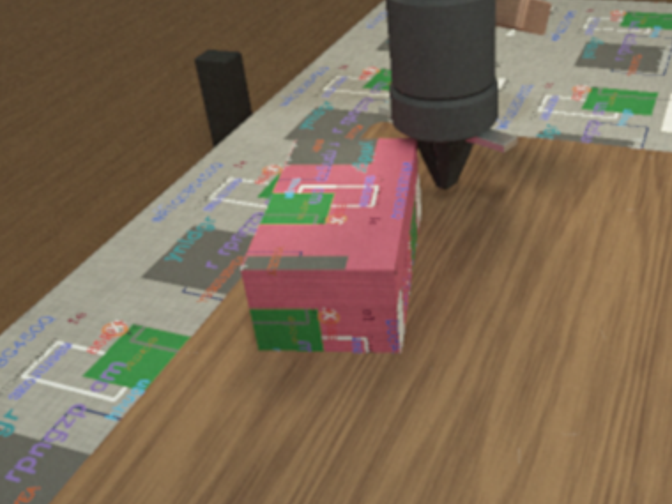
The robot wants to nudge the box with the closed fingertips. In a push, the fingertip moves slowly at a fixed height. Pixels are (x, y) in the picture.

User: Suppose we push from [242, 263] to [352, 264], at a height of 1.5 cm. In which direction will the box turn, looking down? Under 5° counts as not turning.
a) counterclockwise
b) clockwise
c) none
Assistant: a
